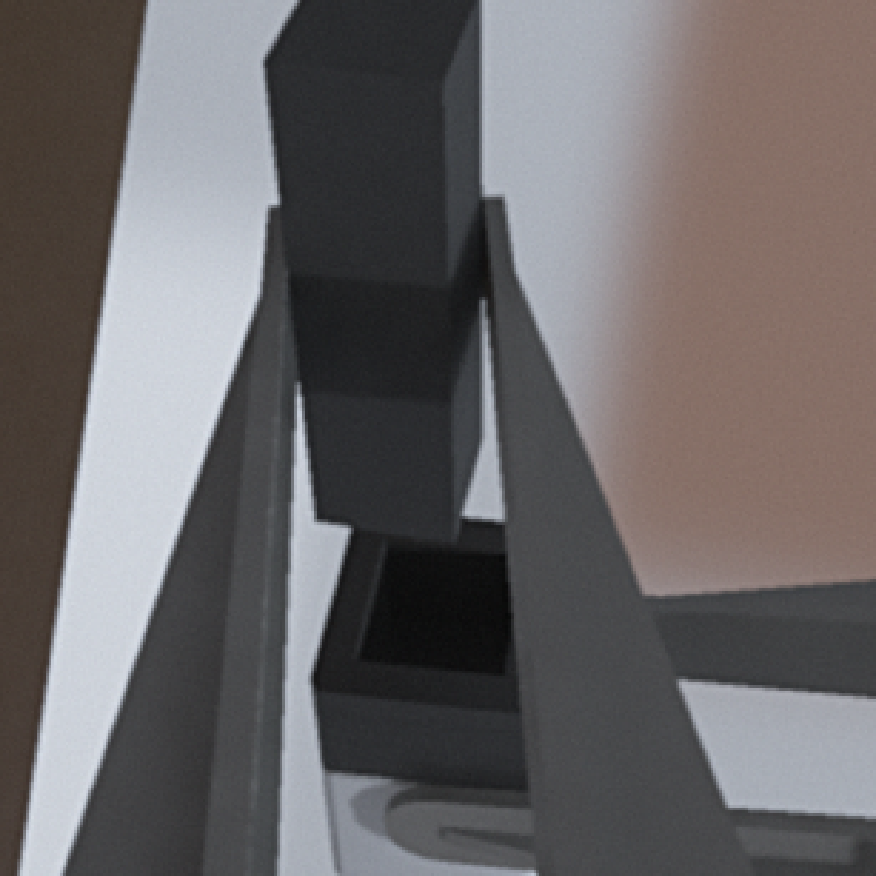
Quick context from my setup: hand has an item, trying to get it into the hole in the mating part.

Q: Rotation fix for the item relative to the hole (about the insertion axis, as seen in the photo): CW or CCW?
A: CCW
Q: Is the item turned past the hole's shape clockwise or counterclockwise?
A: clockwise
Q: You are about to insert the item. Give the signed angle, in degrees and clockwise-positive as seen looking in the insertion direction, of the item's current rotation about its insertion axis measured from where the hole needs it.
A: +3°
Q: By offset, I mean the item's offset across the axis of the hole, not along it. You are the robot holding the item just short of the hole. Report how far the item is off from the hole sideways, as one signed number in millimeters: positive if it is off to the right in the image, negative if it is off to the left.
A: -4 mm
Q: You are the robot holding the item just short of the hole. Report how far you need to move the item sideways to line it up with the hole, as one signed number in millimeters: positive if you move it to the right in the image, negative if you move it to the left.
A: +4 mm
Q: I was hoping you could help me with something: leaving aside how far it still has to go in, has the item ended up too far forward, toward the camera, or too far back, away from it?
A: forward
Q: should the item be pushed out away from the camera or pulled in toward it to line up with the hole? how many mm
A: pushed out away from the camera, 2 mm
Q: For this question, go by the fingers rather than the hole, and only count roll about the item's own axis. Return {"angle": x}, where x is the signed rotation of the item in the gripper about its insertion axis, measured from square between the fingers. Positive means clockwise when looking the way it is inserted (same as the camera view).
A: {"angle": 15}
